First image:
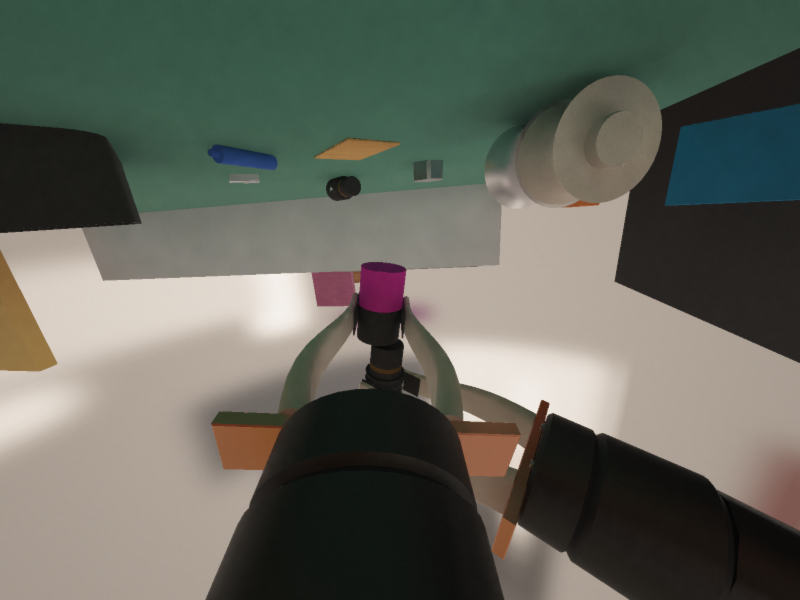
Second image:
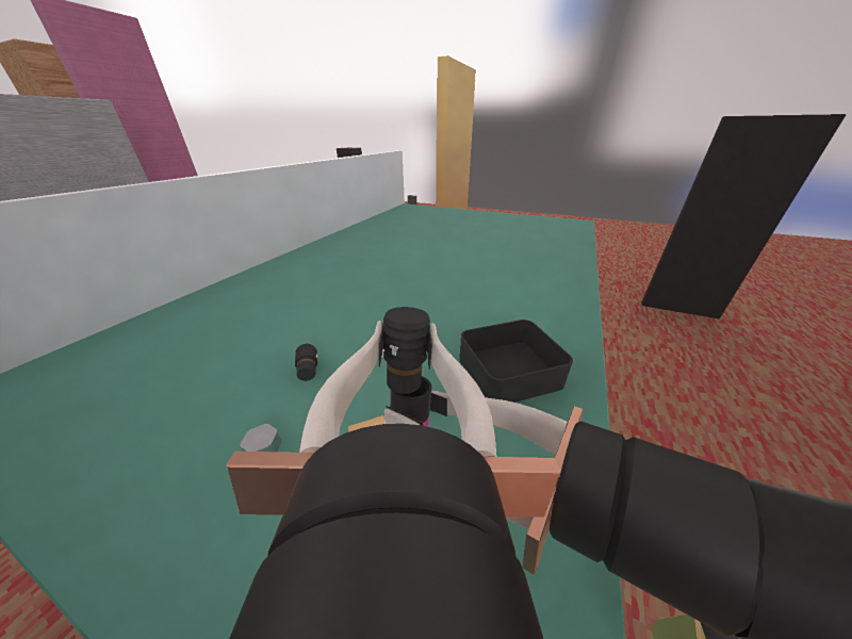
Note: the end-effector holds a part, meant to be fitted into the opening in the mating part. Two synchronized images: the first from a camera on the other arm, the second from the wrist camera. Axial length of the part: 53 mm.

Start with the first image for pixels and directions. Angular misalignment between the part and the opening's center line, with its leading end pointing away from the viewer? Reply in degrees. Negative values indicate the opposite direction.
0
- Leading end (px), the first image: [388, 342]
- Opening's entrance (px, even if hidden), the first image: [377, 335]
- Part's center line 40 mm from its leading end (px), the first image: [383, 387]
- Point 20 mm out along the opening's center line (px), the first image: [375, 359]
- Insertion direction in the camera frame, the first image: [0.10, -0.94, -0.32]
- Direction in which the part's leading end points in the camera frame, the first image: [0.10, -0.94, -0.32]
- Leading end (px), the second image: [403, 383]
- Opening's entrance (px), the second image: [411, 385]
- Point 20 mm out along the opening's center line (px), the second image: [412, 362]
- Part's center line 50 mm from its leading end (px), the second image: [406, 319]
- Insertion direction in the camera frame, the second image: [-0.07, 0.91, 0.40]
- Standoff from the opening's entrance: 5.7 mm
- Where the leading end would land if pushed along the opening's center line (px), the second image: [403, 389]
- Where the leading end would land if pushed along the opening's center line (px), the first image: [388, 336]
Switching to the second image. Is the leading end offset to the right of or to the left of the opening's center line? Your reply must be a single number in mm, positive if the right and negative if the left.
-5.7
